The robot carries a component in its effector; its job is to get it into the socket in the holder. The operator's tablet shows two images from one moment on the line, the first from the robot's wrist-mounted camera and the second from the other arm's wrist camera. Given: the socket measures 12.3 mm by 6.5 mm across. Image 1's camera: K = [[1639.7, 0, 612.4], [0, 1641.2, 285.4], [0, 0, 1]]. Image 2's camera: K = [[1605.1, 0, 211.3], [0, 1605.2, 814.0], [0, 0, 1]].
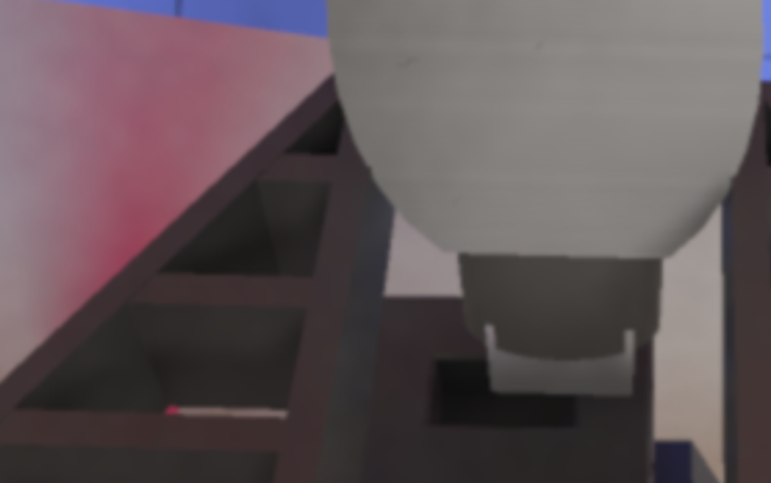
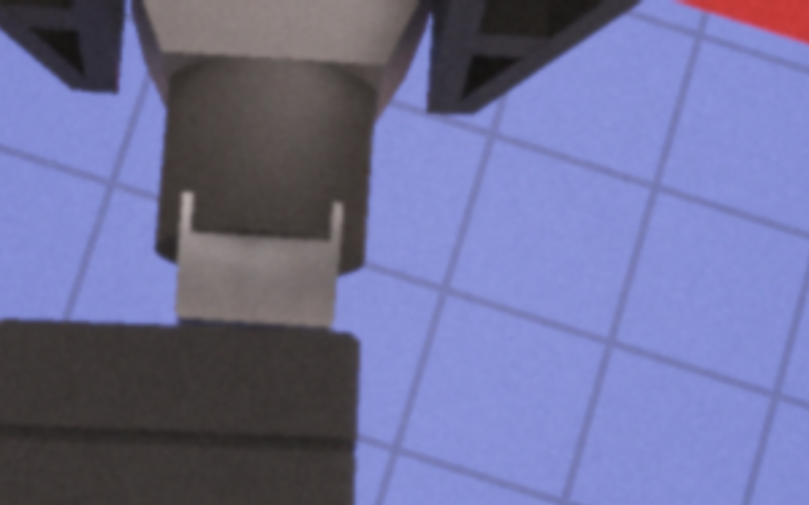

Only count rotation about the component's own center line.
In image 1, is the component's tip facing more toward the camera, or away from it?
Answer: Away

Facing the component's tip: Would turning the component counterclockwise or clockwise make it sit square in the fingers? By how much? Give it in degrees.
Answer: 0°
